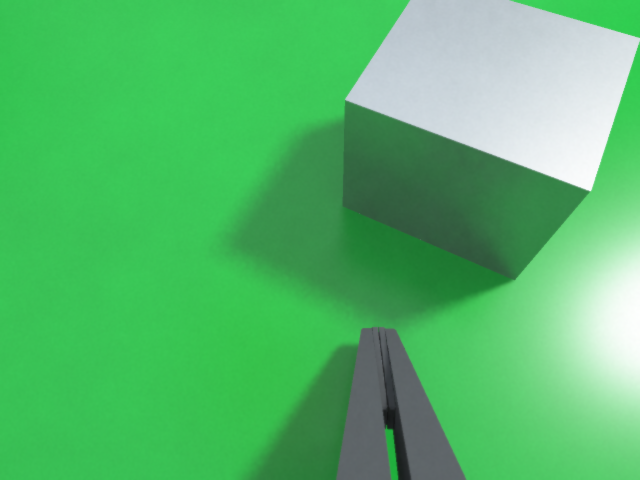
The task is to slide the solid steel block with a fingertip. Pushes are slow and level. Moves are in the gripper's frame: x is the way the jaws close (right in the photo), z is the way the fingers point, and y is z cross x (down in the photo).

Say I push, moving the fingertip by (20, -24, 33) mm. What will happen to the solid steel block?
It slides along with almost no turn.

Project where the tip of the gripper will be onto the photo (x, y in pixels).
(444, 194)

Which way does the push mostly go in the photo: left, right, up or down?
up
